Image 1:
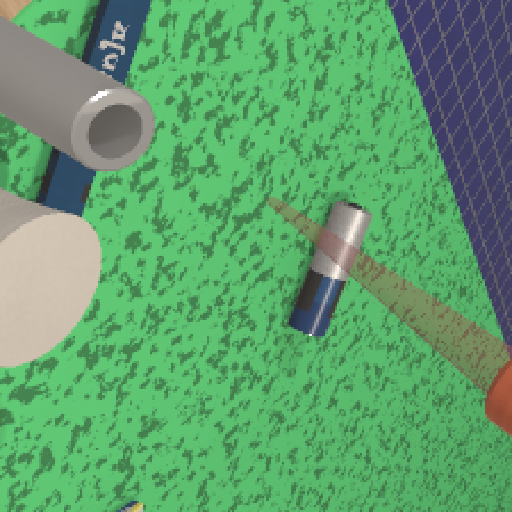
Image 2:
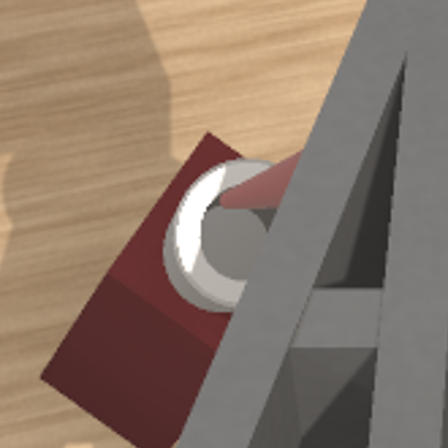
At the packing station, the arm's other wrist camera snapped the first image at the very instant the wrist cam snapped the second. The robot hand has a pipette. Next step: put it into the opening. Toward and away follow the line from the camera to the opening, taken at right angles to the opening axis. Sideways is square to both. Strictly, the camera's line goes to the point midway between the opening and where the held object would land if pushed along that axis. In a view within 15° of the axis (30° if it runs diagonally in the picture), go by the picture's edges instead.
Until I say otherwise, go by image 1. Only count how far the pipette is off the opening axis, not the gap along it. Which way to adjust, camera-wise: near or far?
Far.
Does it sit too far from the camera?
No.
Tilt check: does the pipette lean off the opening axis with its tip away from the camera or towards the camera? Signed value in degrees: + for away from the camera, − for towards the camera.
-13
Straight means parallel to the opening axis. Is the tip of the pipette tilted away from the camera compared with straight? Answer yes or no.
no
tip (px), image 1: [271, 200]
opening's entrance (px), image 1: [115, 131]
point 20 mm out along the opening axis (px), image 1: [203, 183]
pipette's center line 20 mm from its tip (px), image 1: [383, 284]
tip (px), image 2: [228, 200]
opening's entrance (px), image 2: [246, 232]
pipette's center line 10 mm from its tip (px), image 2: [266, 189]
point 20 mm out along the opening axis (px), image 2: [258, 223]
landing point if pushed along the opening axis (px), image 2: [212, 218]
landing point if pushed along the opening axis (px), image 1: [115, 110]
